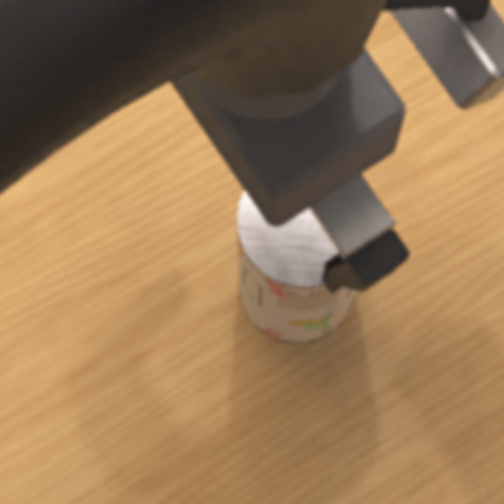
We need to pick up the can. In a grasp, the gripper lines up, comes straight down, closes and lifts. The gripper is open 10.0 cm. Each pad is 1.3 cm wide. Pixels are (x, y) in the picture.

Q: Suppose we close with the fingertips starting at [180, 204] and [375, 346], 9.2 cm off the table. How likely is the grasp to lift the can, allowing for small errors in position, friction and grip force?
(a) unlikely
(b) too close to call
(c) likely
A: b
